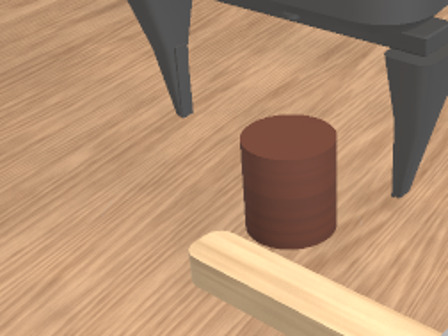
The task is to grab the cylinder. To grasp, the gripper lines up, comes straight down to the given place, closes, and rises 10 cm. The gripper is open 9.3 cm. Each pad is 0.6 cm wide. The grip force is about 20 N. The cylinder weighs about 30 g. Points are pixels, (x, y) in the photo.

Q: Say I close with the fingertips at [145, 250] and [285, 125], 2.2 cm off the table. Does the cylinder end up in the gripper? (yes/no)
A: no
